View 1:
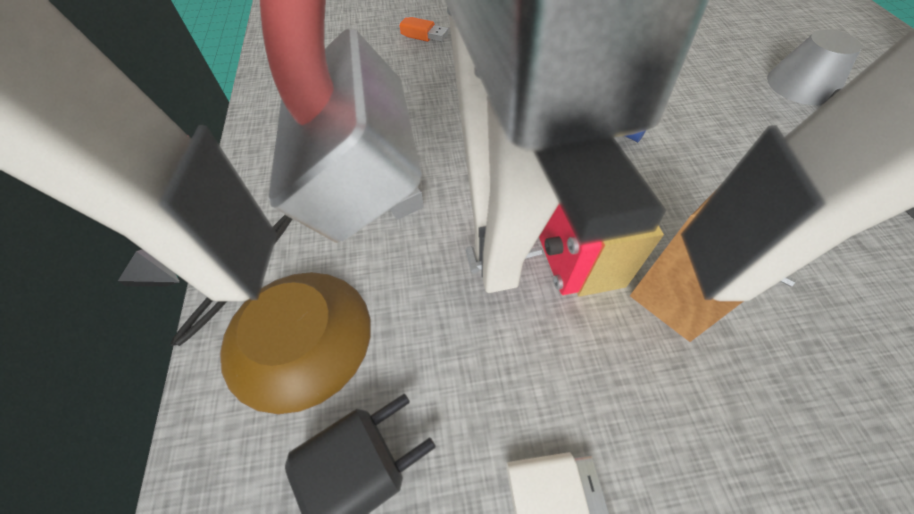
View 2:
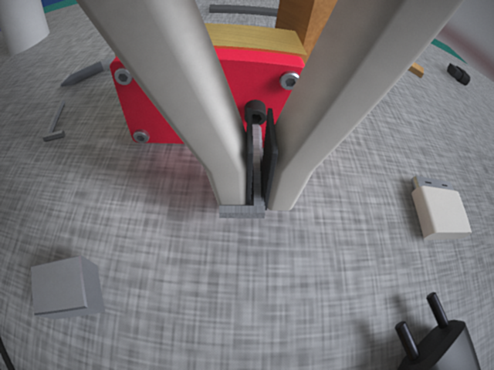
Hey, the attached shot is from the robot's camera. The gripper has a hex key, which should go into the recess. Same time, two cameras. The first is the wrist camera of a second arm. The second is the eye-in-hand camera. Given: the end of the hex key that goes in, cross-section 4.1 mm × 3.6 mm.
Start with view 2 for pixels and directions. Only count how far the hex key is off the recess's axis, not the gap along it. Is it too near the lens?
No
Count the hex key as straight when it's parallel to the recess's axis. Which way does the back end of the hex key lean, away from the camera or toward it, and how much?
Away from the camera, 7.1 degrees.
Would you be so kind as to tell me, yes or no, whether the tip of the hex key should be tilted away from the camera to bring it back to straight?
Yes
